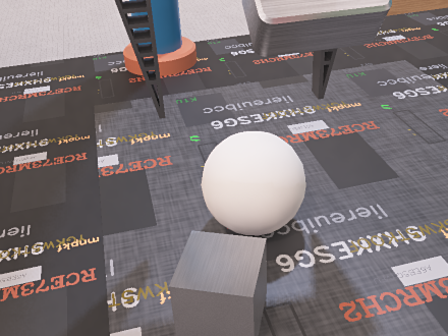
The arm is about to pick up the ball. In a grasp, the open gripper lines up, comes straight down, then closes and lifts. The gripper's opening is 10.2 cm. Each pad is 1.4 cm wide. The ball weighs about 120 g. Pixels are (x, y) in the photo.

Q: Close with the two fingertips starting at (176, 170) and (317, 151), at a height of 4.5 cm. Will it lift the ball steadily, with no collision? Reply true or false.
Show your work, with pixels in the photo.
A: Way in: clear.
The fingers overlap it by 2.5 cm from their tips.
Width at the pads: 6.6 cm
Once gripped, the pads press on it about 15° from head-on.
Weight: about 120 g
Center of mass: (253, 182), 1.4 cm horizontally from the middle of where it's gripped
The pads can hold that.
Answer: true
